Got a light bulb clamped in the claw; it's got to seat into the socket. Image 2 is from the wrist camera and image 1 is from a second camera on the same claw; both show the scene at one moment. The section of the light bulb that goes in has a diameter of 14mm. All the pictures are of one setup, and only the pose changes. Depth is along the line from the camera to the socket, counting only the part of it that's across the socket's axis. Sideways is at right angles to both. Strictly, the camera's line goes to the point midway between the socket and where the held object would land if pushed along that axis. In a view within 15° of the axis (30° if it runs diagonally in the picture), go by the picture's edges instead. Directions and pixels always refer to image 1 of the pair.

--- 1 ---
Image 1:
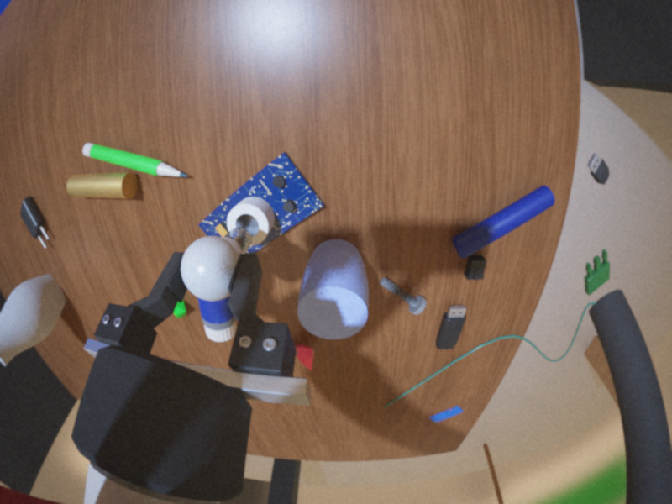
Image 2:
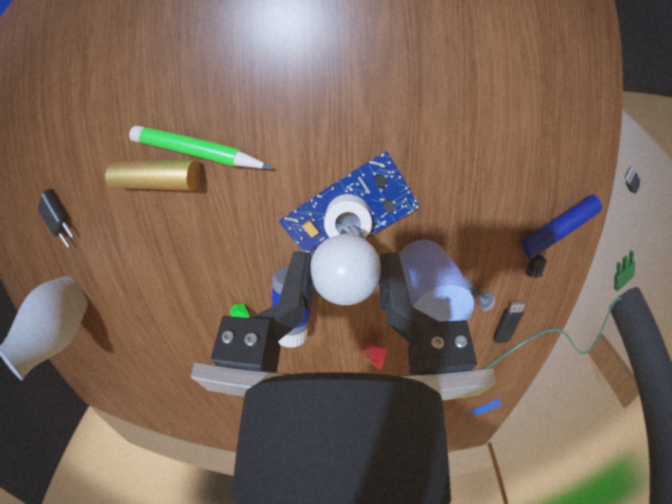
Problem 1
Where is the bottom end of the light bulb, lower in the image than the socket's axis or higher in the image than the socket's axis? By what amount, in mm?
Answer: 0 mm

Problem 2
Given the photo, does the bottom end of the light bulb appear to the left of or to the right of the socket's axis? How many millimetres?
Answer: 2 mm right
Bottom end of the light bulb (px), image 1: [241, 237]
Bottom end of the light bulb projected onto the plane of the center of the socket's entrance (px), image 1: [250, 226]
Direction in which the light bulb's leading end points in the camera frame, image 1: [0.11, -0.49, 0.87]

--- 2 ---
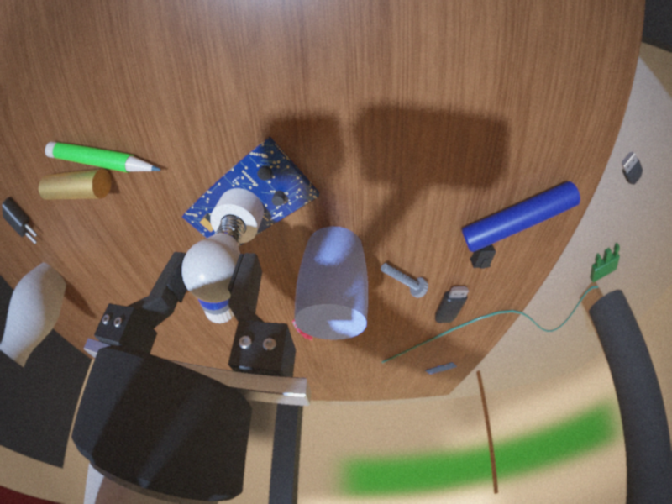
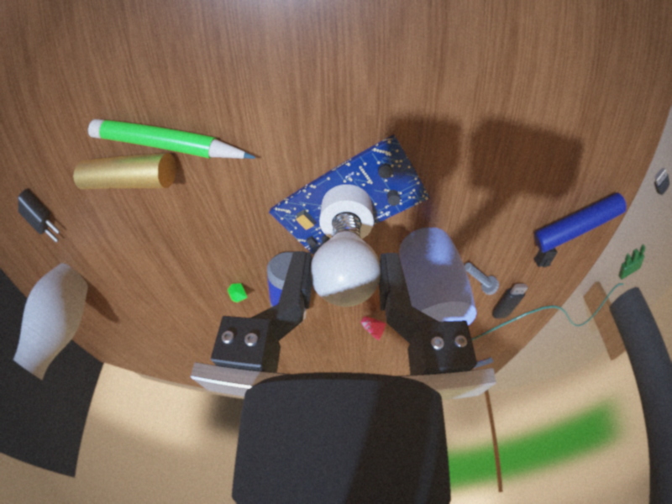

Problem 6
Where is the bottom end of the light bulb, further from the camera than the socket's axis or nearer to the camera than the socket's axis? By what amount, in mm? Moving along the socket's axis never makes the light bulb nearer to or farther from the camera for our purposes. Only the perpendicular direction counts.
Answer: 0 mm

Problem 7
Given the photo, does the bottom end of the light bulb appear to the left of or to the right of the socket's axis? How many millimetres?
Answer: 0 mm
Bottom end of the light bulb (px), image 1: [233, 225]
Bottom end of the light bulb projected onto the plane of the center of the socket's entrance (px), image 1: [233, 225]
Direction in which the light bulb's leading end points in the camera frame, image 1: [0.01, -0.72, 0.69]

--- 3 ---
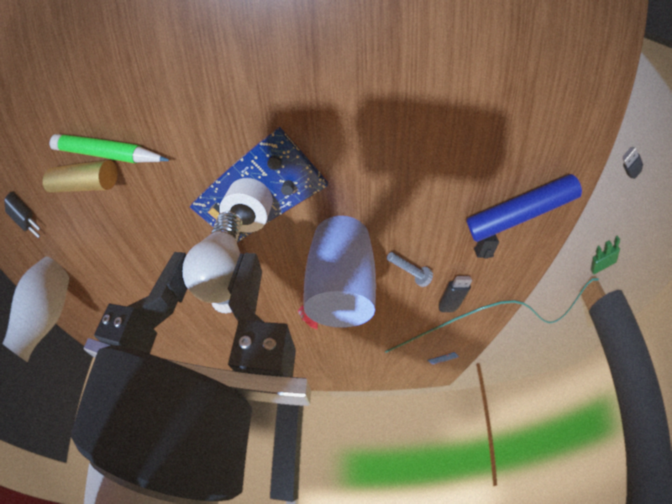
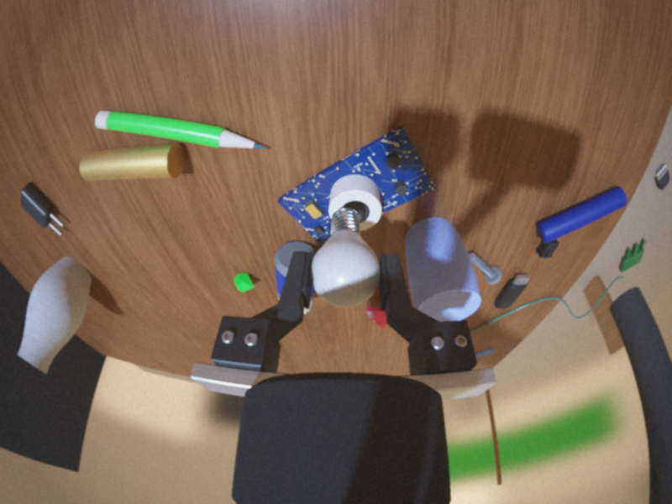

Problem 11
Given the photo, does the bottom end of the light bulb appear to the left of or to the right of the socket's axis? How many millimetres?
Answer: 5 mm left
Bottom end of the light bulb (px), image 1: [230, 219]
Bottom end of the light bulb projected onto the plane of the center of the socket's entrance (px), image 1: [233, 212]
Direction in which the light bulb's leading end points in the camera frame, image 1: [0.00, -0.82, 0.58]

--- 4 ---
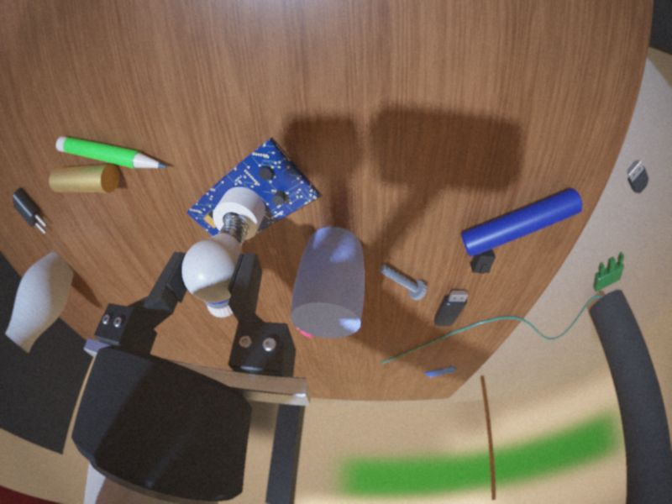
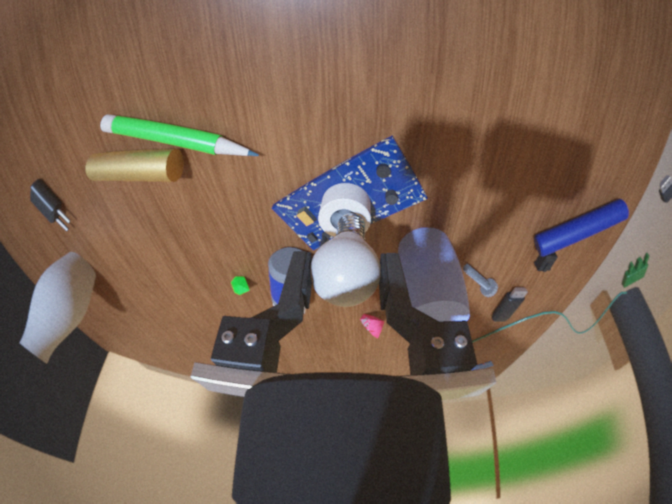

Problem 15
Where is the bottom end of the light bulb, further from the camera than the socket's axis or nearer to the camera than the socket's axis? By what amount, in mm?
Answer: 4 mm nearer

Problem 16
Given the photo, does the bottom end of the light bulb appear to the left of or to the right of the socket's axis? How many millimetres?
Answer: 2 mm right
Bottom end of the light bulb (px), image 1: [237, 225]
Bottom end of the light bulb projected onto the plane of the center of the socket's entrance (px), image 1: [240, 220]
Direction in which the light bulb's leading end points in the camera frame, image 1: [0.09, -0.71, 0.69]

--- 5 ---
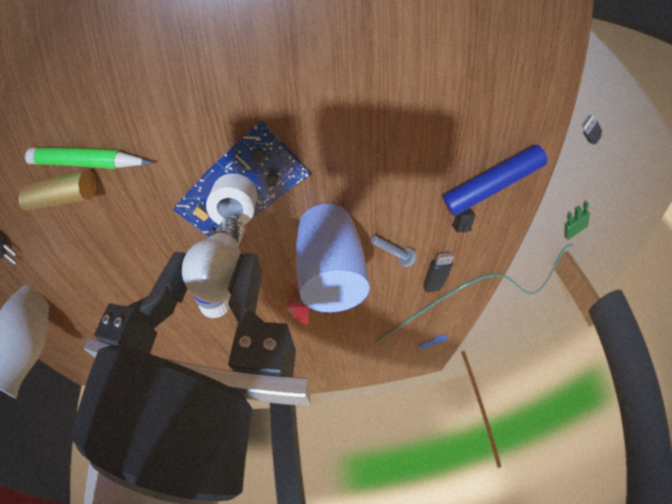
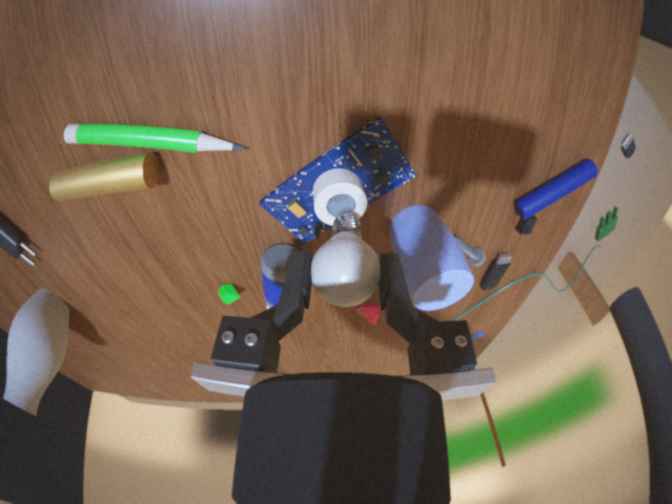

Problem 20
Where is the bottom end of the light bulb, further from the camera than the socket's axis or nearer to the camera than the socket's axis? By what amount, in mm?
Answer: 4 mm further

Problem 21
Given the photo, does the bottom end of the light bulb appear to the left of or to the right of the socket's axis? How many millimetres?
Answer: 4 mm right
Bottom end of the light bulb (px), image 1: [233, 225]
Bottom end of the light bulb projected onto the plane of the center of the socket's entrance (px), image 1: [235, 216]
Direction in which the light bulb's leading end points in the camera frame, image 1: [0.01, -0.72, 0.69]

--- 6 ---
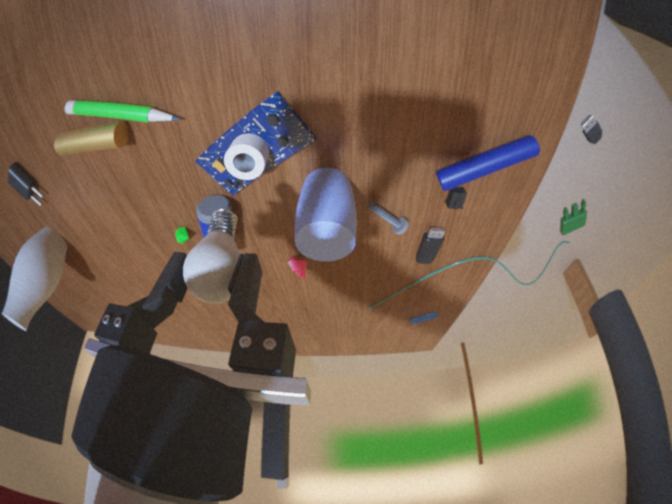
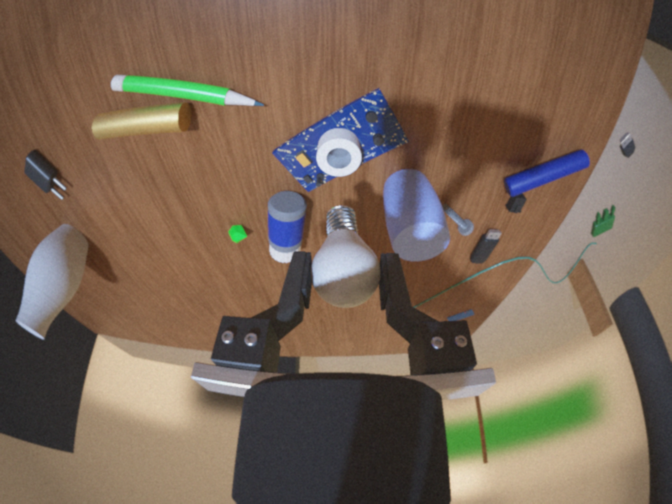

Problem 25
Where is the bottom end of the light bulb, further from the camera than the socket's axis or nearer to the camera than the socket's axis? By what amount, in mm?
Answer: 2 mm further

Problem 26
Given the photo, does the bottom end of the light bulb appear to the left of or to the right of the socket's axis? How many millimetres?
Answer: 2 mm right
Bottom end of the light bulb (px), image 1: [224, 216]
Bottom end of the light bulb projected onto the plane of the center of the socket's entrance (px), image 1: [246, 166]
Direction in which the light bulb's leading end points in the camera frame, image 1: [-0.07, -0.87, 0.50]
